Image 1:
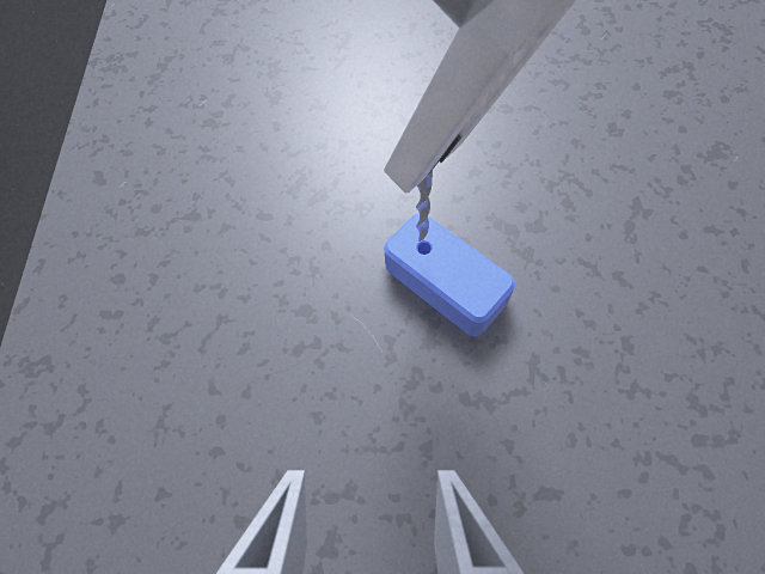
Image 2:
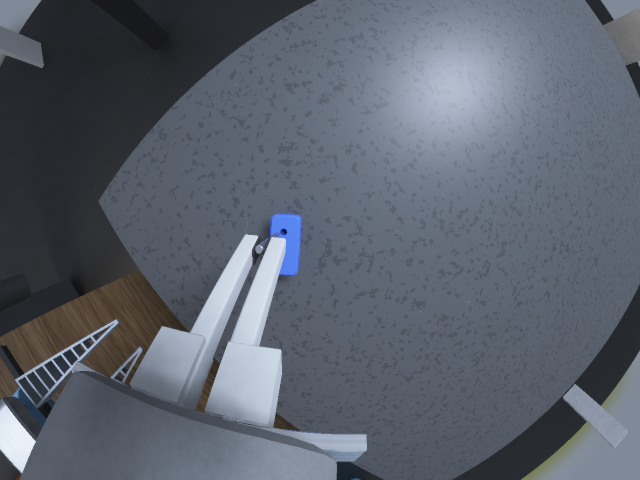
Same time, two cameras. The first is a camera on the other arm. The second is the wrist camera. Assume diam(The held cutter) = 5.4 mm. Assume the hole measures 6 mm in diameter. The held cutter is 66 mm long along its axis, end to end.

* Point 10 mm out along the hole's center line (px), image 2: (281, 233)
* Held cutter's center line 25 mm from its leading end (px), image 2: (272, 239)
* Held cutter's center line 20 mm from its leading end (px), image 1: (423, 209)
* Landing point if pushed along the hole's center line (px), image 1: (421, 252)
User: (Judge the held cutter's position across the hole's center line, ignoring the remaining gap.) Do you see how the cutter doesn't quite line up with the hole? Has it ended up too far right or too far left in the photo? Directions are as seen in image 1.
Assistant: It's ended up too far left.
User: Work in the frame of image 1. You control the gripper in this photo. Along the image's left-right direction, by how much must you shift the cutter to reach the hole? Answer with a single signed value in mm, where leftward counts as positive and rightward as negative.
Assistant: -1.3 mm
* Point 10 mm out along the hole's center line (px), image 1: (424, 236)
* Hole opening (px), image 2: (283, 232)
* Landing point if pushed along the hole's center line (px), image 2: (280, 232)
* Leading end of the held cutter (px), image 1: (421, 236)
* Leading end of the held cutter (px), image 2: (277, 234)
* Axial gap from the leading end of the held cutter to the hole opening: 13.4 mm
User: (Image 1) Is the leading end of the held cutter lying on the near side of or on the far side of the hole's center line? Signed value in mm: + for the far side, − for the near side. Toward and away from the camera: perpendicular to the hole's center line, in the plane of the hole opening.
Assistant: -2.3
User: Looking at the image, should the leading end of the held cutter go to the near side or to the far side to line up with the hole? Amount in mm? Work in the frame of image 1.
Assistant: 2.3 mm to the far side
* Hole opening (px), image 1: (424, 247)
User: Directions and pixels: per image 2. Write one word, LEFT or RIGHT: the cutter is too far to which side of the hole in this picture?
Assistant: LEFT
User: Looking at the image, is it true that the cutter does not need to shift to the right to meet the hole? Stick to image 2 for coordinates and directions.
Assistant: No
